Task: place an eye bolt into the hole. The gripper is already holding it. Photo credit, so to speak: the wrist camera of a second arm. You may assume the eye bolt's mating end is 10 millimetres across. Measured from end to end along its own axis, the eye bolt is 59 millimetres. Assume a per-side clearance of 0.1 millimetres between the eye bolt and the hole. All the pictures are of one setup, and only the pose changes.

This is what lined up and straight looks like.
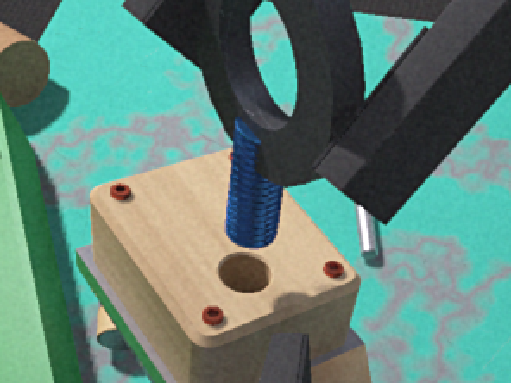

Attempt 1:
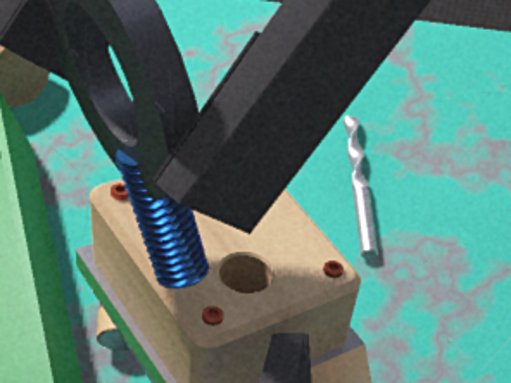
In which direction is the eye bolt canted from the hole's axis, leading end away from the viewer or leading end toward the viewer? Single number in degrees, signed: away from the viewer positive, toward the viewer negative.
-13
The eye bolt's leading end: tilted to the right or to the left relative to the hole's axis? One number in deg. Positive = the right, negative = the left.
17
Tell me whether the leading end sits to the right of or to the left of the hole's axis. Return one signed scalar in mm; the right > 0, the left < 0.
-11.5

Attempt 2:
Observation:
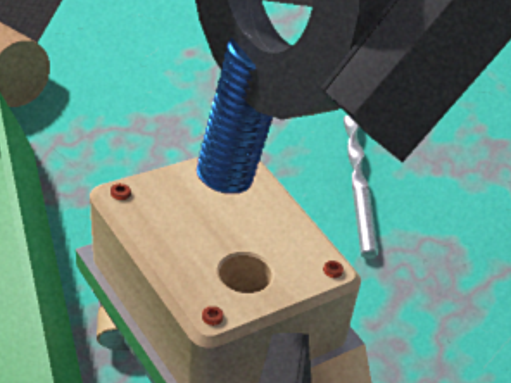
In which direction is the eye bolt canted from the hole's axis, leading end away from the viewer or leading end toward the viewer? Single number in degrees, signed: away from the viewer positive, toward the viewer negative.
-2
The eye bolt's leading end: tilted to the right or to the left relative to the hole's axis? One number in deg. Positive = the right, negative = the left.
-8
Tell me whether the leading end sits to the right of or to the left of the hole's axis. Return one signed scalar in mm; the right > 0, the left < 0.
-5.7

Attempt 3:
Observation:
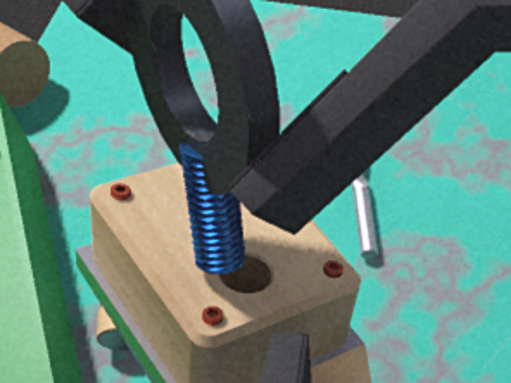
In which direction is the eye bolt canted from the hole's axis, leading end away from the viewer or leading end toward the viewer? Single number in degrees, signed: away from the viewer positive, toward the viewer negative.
-10
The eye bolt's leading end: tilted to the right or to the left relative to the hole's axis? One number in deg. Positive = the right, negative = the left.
9
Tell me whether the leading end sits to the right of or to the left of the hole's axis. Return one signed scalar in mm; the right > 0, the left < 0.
-5.1

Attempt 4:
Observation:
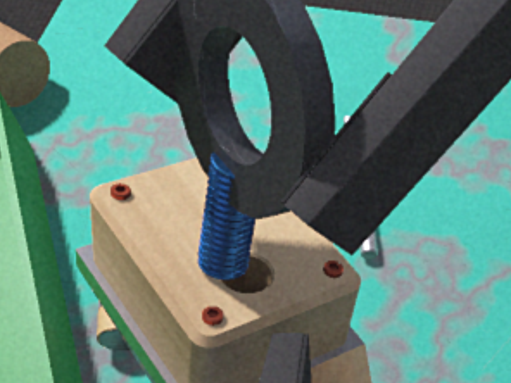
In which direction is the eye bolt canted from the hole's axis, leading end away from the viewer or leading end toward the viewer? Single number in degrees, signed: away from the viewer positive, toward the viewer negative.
-4
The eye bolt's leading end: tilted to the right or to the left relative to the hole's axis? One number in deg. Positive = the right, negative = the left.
-2
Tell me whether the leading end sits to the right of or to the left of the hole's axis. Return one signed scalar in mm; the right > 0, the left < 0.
-4.7

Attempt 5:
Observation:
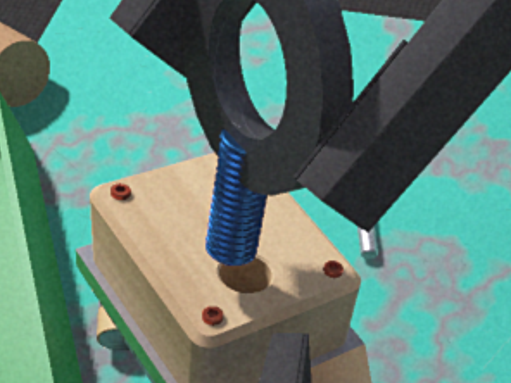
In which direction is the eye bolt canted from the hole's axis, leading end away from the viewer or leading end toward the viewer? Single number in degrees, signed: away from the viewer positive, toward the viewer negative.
-6
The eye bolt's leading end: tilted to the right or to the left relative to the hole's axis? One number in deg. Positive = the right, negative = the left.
-3
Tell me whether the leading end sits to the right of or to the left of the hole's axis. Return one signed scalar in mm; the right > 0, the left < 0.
-3.3

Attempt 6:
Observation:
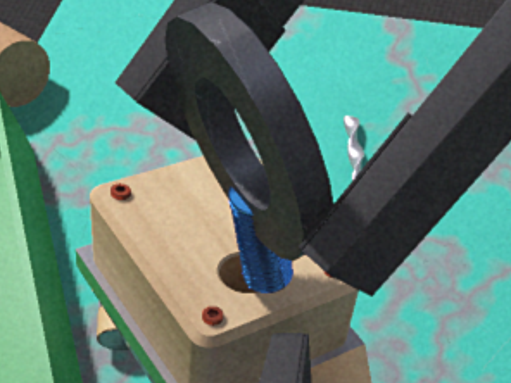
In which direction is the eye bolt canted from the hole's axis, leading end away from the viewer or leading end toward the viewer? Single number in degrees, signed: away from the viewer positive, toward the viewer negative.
10
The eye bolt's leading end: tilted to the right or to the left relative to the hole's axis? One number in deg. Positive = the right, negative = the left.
9
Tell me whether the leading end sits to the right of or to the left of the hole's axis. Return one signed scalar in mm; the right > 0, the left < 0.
4.3

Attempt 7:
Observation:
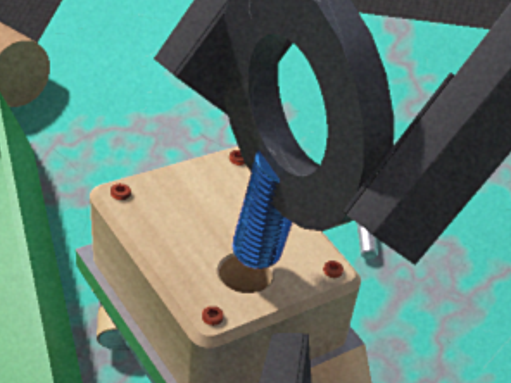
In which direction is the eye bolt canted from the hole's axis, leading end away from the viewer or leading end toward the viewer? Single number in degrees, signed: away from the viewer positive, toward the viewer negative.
6
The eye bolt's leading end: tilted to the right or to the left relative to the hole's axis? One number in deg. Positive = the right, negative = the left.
-6
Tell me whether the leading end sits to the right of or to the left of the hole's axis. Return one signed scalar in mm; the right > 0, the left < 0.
1.5
